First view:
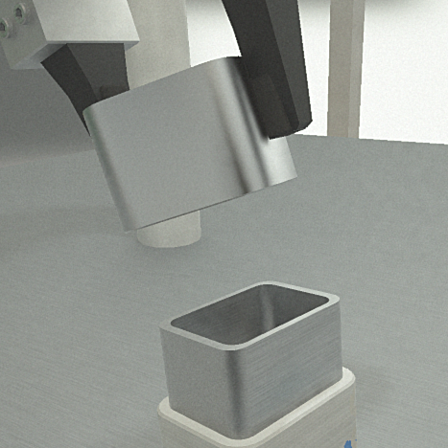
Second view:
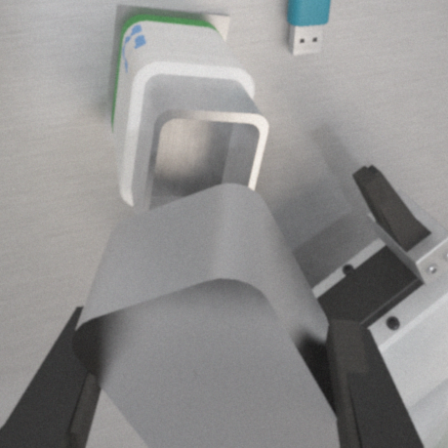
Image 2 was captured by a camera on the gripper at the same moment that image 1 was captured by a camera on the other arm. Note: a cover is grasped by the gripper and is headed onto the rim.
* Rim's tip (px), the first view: (251, 310)
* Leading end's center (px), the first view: (220, 203)
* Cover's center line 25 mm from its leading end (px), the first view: (185, 97)
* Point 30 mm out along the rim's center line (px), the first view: (241, 193)
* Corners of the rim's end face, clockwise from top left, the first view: (151, 324), (266, 279), (346, 297), (231, 353)
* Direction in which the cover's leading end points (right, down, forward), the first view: [0.30, 0.95, 0.13]
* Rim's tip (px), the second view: (202, 184)
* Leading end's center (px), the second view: (221, 285)
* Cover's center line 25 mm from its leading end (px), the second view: (214, 392)
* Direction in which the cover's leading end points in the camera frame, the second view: [0.06, -0.42, 0.90]
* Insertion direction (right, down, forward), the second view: [-0.22, -0.41, 0.89]
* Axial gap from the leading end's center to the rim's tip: 28.9 mm
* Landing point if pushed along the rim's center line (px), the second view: (195, 205)
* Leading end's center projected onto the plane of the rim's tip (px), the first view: (231, 318)
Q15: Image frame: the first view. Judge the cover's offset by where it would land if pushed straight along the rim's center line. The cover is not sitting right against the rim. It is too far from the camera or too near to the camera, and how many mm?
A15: Too near to the camera, by 4.1 mm.
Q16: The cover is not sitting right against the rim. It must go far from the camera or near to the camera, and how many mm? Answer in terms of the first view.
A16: Far from the camera, by 4.1 mm.
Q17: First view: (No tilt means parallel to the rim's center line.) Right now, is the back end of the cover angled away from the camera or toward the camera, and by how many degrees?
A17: Away from the camera, 10 degrees
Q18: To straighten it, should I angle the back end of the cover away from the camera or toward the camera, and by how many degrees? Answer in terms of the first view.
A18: Toward the camera, 10 degrees
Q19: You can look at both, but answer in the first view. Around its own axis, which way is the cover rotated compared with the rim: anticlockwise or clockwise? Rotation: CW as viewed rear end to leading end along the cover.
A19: Anticlockwise
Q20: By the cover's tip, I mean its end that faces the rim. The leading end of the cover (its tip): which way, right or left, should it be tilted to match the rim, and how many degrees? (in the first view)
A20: Left, 13°
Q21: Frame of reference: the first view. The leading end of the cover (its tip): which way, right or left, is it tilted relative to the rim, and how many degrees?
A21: Right, 13°
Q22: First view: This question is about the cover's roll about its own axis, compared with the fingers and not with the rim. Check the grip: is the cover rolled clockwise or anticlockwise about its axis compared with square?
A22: Anticlockwise
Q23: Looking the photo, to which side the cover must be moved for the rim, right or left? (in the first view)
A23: Right
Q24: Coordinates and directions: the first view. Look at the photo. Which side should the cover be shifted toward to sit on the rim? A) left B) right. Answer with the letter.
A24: B
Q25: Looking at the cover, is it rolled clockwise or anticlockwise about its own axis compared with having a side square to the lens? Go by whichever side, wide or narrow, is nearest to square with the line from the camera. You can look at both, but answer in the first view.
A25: Clockwise
